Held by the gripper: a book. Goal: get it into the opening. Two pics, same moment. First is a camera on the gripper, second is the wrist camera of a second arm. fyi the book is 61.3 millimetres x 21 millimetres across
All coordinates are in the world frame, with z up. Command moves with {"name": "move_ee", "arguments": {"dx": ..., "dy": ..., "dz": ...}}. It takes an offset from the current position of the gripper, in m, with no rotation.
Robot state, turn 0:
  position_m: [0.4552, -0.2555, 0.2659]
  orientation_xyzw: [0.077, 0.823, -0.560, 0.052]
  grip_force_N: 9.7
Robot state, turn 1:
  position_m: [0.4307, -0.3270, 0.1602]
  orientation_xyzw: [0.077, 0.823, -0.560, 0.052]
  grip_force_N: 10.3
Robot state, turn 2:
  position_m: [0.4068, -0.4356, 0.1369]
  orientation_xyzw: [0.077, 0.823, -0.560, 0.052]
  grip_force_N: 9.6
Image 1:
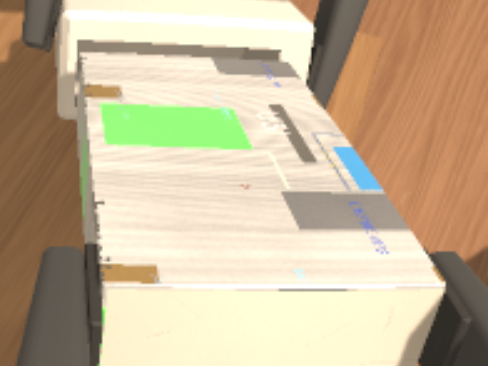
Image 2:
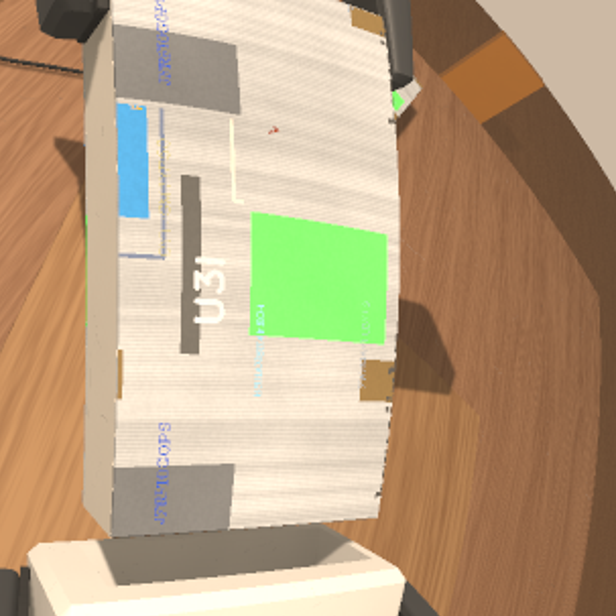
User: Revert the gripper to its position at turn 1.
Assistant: {"name": "move_ee", "arguments": {"dx": 0.0239, "dy": 0.1086, "dz": 0.0233}}
